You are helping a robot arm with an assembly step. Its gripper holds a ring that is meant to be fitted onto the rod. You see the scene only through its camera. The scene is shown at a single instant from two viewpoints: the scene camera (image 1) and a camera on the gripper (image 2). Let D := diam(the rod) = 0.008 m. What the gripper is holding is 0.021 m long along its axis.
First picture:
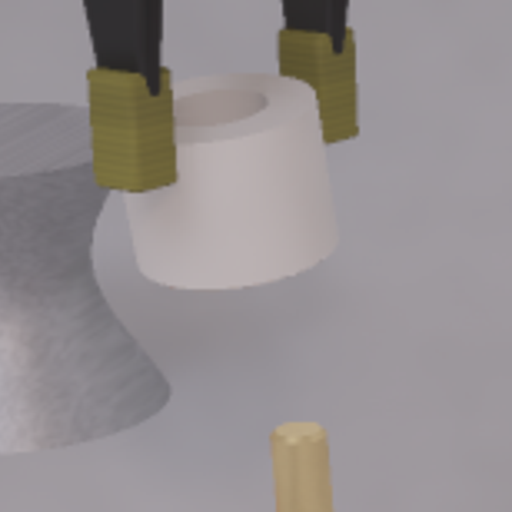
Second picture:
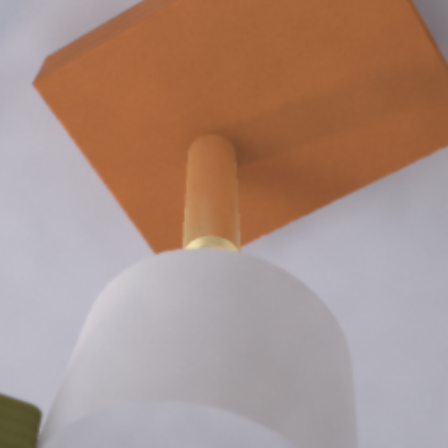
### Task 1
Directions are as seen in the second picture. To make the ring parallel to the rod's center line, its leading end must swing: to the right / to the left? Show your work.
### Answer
Leading end at (214, 365)
10 mm back along its center line: (202, 442)
If it were straight, that would be at (214, 447)
The difference has a component of 12.1 px to the left
At about 11.25 px/mm, that's 12.1 / 11.25 = 1.1 mm
Its rear end leans asin(1.1 / 10) = 6° that way, so its leading end points to the right
Answer: left
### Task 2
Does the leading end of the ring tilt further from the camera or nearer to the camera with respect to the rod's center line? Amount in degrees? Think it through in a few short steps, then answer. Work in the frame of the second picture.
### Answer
Leading end at (214, 365)
10 mm back along its center line: (202, 442)
If it were straight, that would be at (214, 447)
The difference has a component of 4.1 px nearer to the camera
At about 8.68 px/mm, that's 4.1 / 8.68 = 0.5 mm
Its rear end leans asin(0.5 / 10) = 3° that way, so its leading end points further from the camera
Answer: 3° further
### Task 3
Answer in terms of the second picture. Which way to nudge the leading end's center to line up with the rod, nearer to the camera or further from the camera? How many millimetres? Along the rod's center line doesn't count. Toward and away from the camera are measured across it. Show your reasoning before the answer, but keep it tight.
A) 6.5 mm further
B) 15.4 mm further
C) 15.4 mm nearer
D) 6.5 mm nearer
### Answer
The second picture: leading end at (214, 365), rod at (211, 264)
The first picture: leading end at (238, 251), rod at (298, 429)
Let g be the gap along the axis, d the offset away from the second picture's camera, and s the offset to the right in the second picture
s ≈ 0.3 mm
In the second picture it looks 9.7 mm out along the axis: 0.59 g + 0.81 d = 9.7
In the first picture it looks 24.6 mm out along the axis: 0.94 g - 0.1 d + 0.31 s = 24.6
Solving: g = 25.4 mm, d = -6.5 mm
Answer: A
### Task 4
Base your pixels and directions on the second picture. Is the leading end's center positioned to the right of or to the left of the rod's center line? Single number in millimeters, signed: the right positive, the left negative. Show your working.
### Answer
Leading end at (214, 365), rod at (211, 264)
Gap along the axis ≈ 25.3 mm
Pushed straight on, it lands at (214, 223)
Its miss has a component of 2.7 px to the right
Scale that way ≈ 7.61 px/mm
Offset = 2.7 / 7.61 = 0.4 mm
Answer: 0.4
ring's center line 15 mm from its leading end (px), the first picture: (220, 147)
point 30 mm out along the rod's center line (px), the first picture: (280, 220)
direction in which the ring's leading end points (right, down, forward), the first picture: [0.06, 0.86, 0.50]
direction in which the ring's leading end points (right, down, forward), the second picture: [0.17, -0.28, 0.95]
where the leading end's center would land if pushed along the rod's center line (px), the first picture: (254, 426)
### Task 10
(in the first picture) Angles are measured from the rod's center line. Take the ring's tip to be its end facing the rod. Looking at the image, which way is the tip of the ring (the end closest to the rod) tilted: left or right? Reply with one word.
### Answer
right
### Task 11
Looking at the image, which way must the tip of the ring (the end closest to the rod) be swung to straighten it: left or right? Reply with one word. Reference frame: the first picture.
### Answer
left
